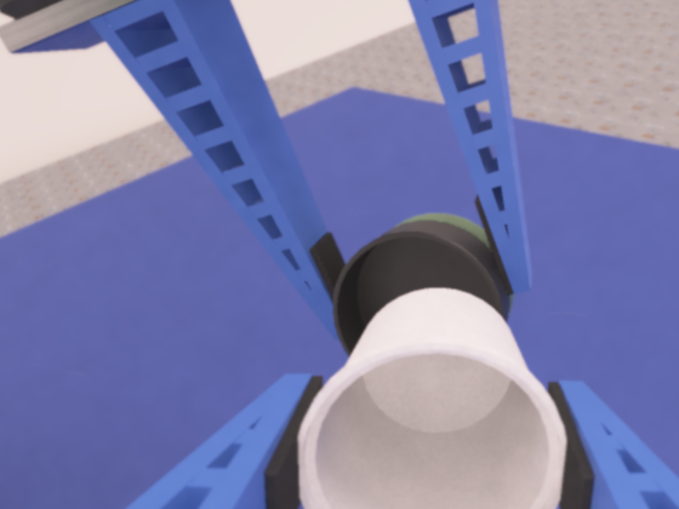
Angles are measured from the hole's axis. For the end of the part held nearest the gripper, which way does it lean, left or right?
right
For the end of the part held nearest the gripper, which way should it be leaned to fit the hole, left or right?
left
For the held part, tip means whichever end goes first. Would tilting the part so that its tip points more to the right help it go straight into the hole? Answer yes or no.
yes
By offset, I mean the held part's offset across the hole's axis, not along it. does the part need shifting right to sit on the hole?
no
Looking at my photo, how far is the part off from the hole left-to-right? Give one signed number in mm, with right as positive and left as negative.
+11.3 mm
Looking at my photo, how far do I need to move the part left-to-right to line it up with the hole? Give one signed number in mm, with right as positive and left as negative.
-11.3 mm
